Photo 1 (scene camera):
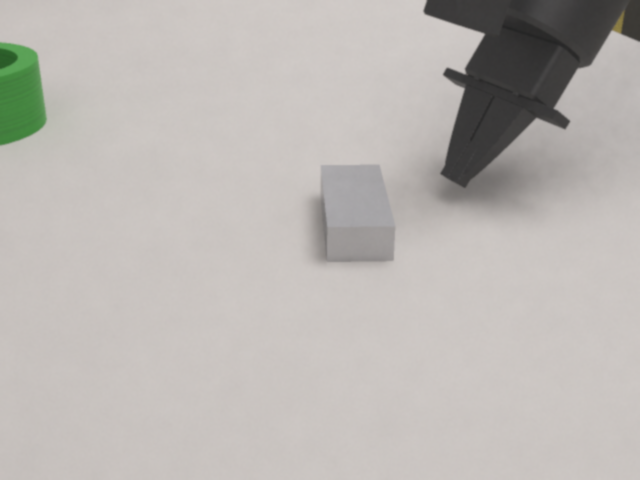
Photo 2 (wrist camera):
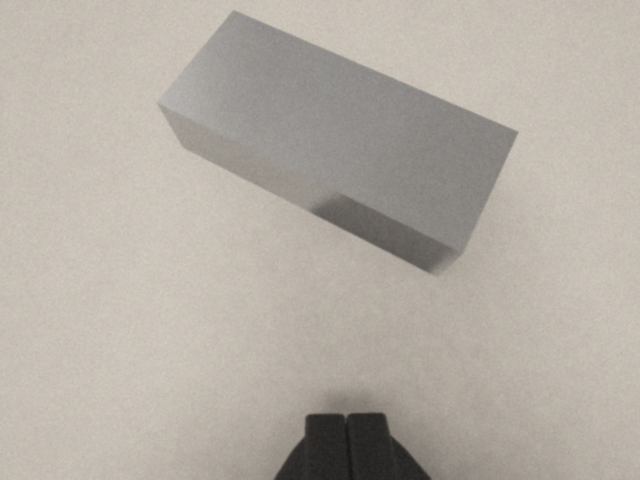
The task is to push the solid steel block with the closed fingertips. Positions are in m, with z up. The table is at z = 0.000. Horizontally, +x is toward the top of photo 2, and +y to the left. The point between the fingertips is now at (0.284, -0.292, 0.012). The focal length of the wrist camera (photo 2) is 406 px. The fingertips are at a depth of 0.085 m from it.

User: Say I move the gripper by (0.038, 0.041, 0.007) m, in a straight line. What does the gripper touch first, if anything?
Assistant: Nothing
